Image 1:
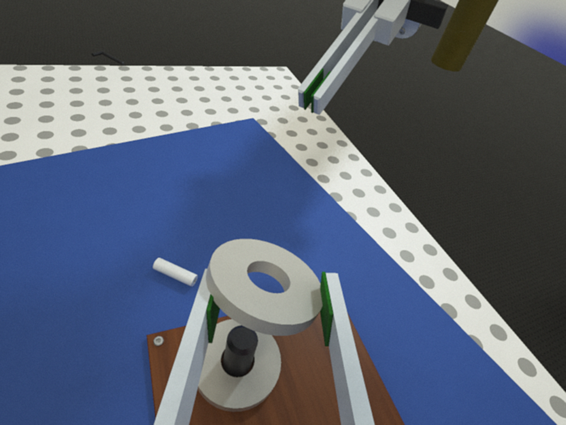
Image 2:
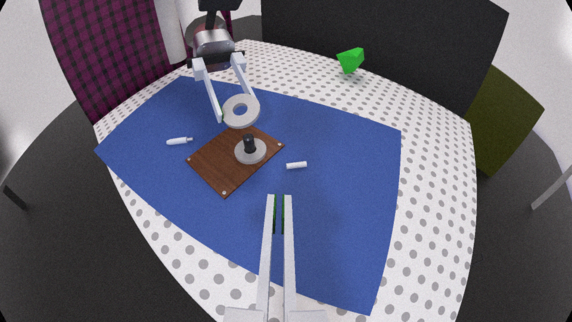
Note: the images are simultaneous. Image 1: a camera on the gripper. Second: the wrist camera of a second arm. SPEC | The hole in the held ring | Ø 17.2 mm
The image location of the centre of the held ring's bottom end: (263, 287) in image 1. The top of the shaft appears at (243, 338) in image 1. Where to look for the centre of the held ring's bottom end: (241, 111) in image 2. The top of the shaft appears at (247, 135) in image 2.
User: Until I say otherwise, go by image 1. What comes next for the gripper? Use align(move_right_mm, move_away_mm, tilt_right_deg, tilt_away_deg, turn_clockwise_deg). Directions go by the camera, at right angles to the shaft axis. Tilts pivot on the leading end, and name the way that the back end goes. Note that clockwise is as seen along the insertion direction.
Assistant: align(-3.1, -2.1, -9, -18, 0)
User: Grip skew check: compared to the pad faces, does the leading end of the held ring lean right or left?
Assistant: left
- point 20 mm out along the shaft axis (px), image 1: (248, 317)
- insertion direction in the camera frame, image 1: [-0.18, 0.69, 0.70]
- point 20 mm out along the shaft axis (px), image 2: (245, 124)
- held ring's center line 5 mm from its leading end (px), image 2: (240, 109)
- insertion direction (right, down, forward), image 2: [-0.01, 0.63, 0.77]
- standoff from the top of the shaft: 40.9 mm
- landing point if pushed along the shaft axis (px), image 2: (245, 137)
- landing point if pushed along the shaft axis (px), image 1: (250, 335)
